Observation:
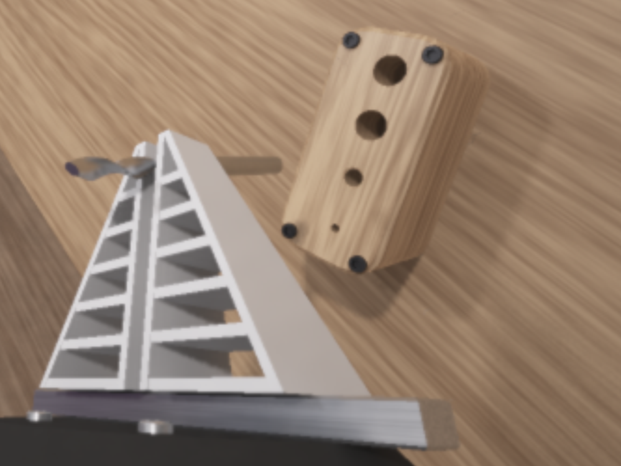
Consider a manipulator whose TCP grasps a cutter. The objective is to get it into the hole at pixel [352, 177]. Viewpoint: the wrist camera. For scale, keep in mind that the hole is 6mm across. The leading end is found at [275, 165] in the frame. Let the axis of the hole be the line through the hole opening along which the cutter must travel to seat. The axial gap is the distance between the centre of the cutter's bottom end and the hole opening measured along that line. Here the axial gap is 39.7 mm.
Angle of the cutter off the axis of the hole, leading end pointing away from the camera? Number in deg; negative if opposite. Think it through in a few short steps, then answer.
Leading end at [275, 165]
50 mm back along its center line: [152, 167]
If it were straight, that would be at [160, 165]
The difference has a component of 8.3 px away from the camera
At about 3.24 px/mm, that's 8.3 / 3.24 = 2.6 mm
Its rear end leans asin(2.6 / 50) = 3° that way, so its leading end points towards the camera
Final answer: -3
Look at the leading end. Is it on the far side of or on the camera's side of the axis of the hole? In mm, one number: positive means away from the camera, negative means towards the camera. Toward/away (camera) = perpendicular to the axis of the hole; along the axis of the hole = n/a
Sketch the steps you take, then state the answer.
Leading end at [275, 165], hole at [352, 177]
Gap along the axis ≈ 39.7 mm
Pushed straight in, it lands at [337, 165]
Its miss has a component of 14.5 px away from the camera
Scale that way ≈ 3.0 px/mm
Offset = 14.5 / 3.0 = 4.8 mm
Final answer: 4.8
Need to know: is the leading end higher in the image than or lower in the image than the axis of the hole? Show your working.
Leading end at [275, 165], hole at [352, 177]
Gap along the axis ≈ 39.7 mm
Pushed straight in, it lands at [337, 165]
Its miss has a component of 13.2 px up in the image
Scale that way ≈ 2.99 px/mm
Offset = 13.2 / 2.99 = 4.4 mm
Final answer: Higher
